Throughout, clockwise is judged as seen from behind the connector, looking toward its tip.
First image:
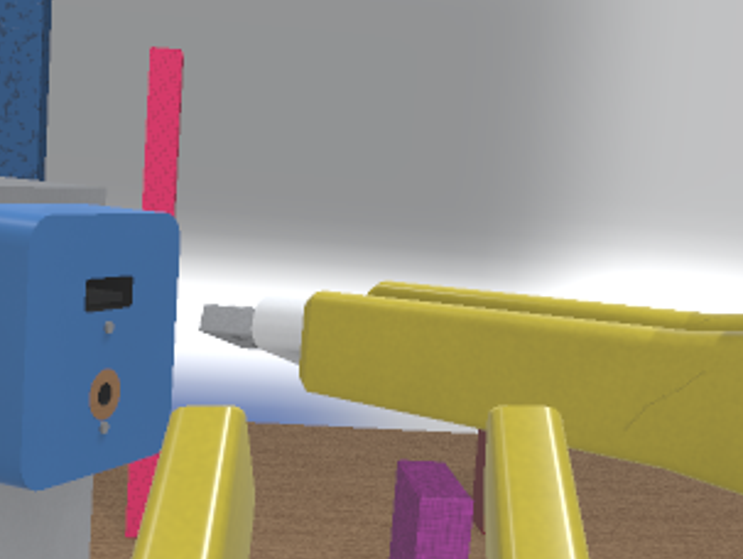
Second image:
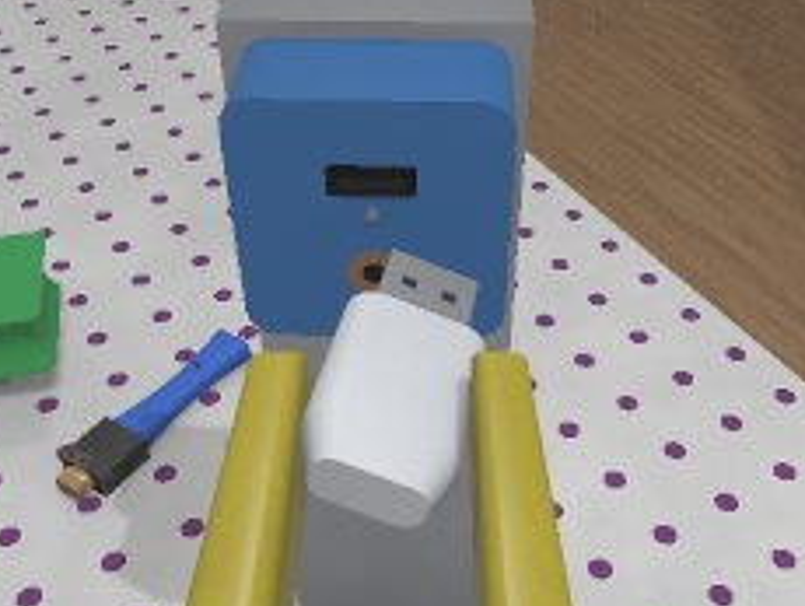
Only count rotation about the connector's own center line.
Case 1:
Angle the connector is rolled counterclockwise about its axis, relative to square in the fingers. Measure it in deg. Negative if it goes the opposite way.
-19
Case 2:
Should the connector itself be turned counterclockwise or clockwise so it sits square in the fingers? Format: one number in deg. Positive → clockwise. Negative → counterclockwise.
-19
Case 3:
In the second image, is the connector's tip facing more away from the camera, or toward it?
Away
